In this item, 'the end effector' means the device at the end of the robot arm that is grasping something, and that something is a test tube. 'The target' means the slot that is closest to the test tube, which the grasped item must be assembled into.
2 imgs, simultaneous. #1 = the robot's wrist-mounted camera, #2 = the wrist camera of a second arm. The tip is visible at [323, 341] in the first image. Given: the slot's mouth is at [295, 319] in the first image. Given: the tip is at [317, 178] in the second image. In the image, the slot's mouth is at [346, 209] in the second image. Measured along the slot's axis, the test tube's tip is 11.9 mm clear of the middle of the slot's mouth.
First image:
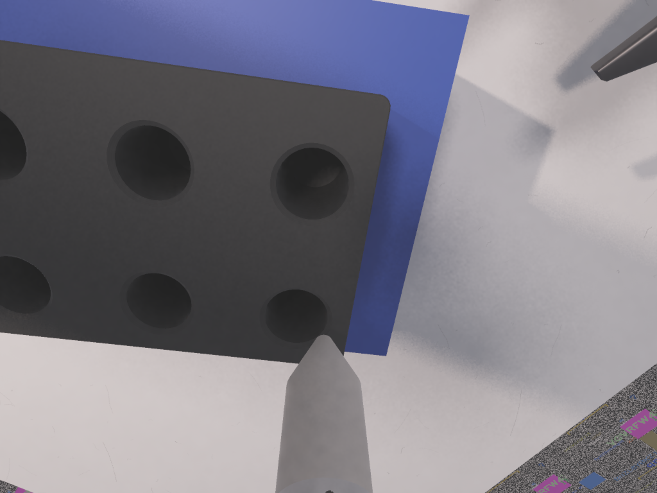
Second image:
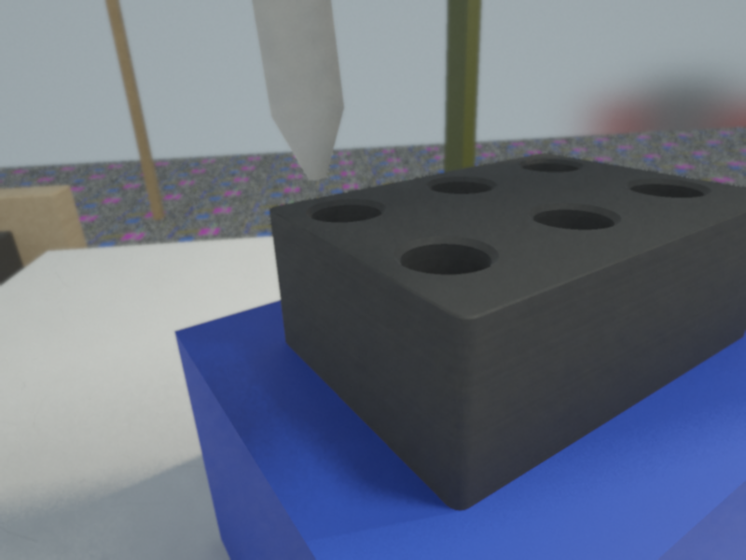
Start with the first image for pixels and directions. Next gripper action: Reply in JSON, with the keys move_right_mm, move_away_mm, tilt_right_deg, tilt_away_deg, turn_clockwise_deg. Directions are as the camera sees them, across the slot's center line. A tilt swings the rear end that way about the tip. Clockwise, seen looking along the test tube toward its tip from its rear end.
{"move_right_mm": -9.8, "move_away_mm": 0.4, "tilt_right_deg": 0, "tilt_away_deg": -6, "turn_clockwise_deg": 0}
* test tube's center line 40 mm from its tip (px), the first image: [324, 464]
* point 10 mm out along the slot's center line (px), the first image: [293, 336]
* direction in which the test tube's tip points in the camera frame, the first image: [0.00, -0.49, 0.87]
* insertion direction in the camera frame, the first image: [0.00, -0.39, 0.92]
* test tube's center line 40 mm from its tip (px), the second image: [296, 30]
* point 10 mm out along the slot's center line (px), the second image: [344, 178]
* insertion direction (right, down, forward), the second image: [0.04, 0.91, 0.41]
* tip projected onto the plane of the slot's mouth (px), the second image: [320, 216]
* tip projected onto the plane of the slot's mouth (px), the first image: [323, 320]

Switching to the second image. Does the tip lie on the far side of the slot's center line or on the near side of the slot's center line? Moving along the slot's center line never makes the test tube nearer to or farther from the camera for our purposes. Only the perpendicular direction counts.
near side
